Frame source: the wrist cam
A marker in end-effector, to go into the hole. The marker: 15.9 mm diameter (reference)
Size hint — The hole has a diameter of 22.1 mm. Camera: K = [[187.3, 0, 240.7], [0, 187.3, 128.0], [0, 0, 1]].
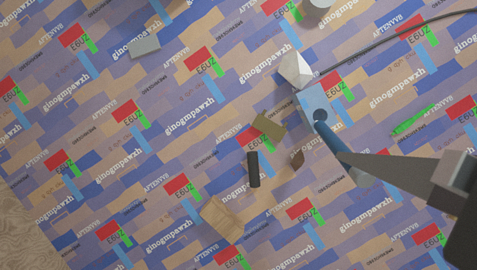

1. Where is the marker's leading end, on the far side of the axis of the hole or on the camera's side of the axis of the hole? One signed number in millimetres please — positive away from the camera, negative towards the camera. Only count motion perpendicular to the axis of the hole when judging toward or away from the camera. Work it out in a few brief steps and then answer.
Leading end at x=315, y=120, hole at x=320, y=115
Gap along the axis ≈ 0.4 mm
Pushed straight in, it lands at x=315, y=120
Its miss has a component of 4.7 px towards the camera
Scale that way ≈ 0.67 px/mm
Offset = 4.7 / 0.67 = 7.0 mm
Final answer: -7.0
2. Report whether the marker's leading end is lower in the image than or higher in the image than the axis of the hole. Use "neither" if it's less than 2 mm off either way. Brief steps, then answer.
Leading end at x=315, y=120, hole at x=320, y=115
Gap along the axis ≈ 0.4 mm
Pushed straight in, it lands at x=315, y=120
Its miss has a component of 4.8 px down in the image
Scale that way ≈ 0.67 px/mm
Offset = 4.8 / 0.67 = 7.2 mm
Final answer: lower
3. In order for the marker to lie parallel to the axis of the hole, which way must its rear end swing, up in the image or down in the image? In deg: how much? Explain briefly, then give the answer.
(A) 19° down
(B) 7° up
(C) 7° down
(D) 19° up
Leading end at x=315, y=120
50 mm back along its center line: x=326, y=134
If it were straight, that would be at x=329, y=121
The difference has a component of 13.1 px down in the image
At about 0.8 px/mm, that's 13.1 / 0.8 = 16.4 mm
Its rear end leans asin(16.4 / 50) = 19° that way, so its leading end points up in the image
Final answer: D
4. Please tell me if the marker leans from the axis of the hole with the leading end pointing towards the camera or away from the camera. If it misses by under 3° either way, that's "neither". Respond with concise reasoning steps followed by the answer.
Leading end at x=315, y=120
50 mm back along its center line: x=326, y=134
If it were straight, that would be at x=329, y=121
The difference has a component of 1.2 px towards the camera
At about 0.81 px/mm, that's 1.2 / 0.81 = 1.5 mm
Its rear end leans asin(1.5 / 50) = 2° that way, so its leading end points away from the camera
Final answer: neither
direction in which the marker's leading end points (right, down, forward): [0.07, -0.39, 0.92]
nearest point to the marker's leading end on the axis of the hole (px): x=320, y=115
